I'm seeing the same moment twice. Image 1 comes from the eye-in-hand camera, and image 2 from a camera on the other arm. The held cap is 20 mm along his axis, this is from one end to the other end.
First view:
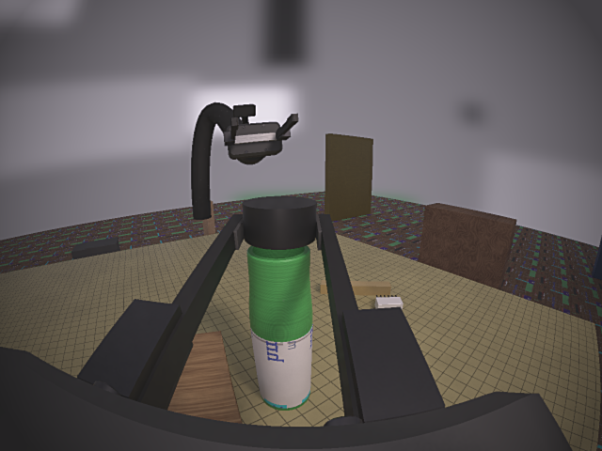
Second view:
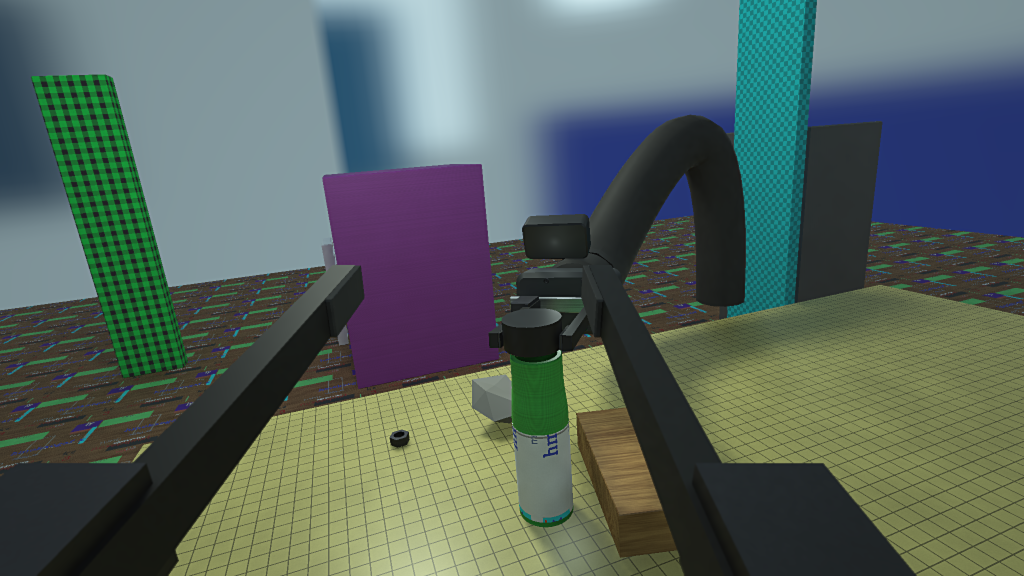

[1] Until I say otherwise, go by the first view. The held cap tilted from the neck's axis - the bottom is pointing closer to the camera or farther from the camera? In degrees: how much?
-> 0°
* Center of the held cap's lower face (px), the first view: (279, 237)
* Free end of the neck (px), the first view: (278, 248)
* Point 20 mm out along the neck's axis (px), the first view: (277, 214)
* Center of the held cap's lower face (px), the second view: (533, 345)
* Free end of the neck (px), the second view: (535, 353)
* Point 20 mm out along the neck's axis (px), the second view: (533, 326)
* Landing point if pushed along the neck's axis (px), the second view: (534, 354)
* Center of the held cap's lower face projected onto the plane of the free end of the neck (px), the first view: (280, 247)
